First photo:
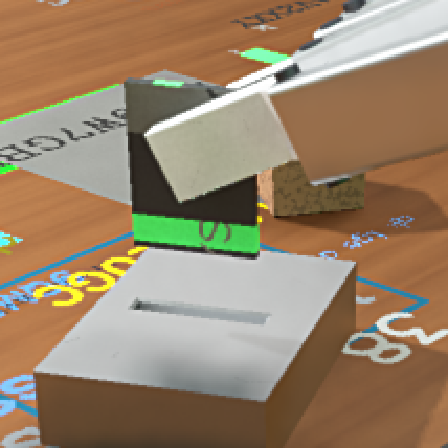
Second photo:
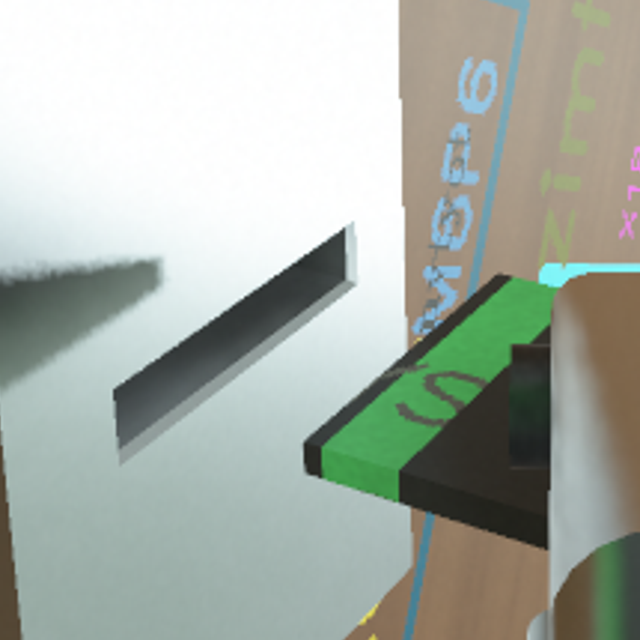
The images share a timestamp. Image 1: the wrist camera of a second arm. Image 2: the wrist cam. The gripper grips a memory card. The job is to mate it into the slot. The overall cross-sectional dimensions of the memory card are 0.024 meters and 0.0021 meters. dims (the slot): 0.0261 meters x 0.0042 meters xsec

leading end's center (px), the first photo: x=196, y=251
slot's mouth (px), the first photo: x=199, y=311
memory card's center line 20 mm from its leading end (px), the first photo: x=192, y=149
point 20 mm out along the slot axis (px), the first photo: x=195, y=213
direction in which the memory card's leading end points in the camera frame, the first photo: [-0.02, 0.86, 0.51]
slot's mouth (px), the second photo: x=248, y=331
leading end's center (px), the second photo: x=407, y=363
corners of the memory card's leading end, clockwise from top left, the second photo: x=300, y=440, x=495, y=272, x=495, y=299, x=301, y=472
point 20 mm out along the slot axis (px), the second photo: x=508, y=404
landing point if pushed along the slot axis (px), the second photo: x=244, y=318
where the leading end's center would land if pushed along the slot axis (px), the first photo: x=199, y=313

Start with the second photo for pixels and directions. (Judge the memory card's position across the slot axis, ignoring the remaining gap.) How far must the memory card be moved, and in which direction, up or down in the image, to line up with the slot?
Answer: 1 mm down

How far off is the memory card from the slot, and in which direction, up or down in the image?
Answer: 1 mm up

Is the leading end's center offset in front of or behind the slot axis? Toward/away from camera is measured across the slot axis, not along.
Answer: in front

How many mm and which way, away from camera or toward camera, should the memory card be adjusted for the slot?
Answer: 1 mm away from the camera.

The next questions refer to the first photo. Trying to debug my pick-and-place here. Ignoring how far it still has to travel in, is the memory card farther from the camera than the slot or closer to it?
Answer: Closer

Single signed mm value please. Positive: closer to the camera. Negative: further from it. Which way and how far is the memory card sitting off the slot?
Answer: 1
